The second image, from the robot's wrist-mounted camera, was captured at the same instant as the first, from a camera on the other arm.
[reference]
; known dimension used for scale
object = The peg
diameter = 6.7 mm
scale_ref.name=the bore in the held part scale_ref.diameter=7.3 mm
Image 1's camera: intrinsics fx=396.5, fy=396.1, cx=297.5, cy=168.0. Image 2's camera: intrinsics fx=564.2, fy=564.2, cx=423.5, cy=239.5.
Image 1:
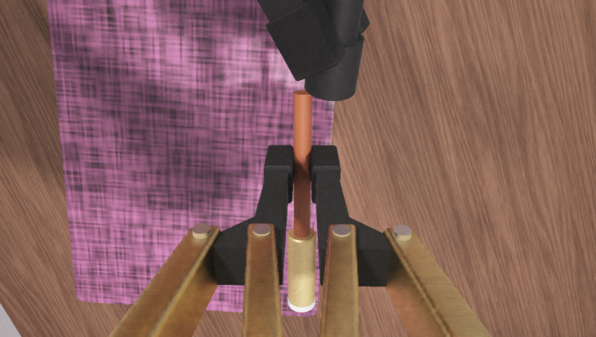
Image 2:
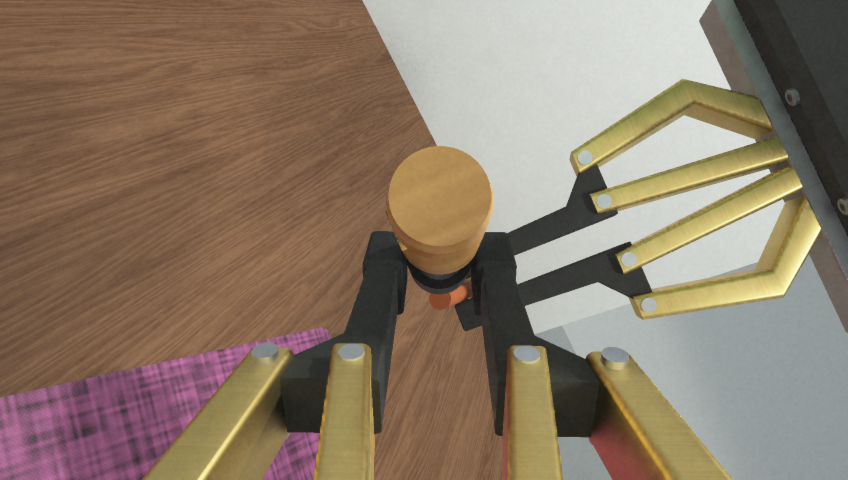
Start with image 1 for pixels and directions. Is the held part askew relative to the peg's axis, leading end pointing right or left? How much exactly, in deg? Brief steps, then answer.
Leading end at [329, 88]
20 mm back along its center line: [336, 30]
If it were straight, that would be at [331, 26]
The difference has a component of 4.3 px right
At about 3.2 px/mm, that's 4.3 / 3.2 = 1.3 mm
Its tail end leans asin(1.3 / 20) = 4° that way, so its leading end points left
Answer: 4° left
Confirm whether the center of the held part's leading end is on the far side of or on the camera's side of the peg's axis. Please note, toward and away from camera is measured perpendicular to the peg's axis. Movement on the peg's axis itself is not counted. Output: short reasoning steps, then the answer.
Image 1: leading end at [329, 88], peg at [302, 92]
Image 2: leading end at [439, 264], peg at [439, 298]
Let g be the gap along the axis, d the offset away from image 1's camera, and s the offset to the right in image 1
s ≈ 9.4 mm
In image 1 it looks 1.4 mm out along the axis: 0.97 g + 0.24 d - 0.01 s = 1.4
In image 2 it looks -3.1 mm out along the axis: 0.24 g + 0.97 d = -3.1
Solving: g = 2.5 mm, d = -3.8 mm
Answer: camera's side
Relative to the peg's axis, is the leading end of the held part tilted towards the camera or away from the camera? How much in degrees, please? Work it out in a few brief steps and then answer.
If it were straight, the held part would be seen about 77° from end-on
It's seen about 62° from end-on
Its tail end leans 77 - 62 = 15° towards the camera, so its leading end points away from the camera
Answer: 15° away
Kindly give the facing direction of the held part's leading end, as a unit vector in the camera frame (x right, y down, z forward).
[-0.06, 0.76, 0.64]
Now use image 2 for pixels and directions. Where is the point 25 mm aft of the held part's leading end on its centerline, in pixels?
[439, 251]
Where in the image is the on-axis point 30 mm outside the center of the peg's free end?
[412, 308]
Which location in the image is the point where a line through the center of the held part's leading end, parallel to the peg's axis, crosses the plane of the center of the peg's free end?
[441, 264]
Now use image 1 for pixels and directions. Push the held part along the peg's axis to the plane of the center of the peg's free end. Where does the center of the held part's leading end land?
[329, 95]
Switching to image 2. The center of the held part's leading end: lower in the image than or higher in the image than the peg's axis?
higher
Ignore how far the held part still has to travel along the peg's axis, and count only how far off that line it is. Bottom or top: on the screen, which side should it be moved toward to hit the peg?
bottom
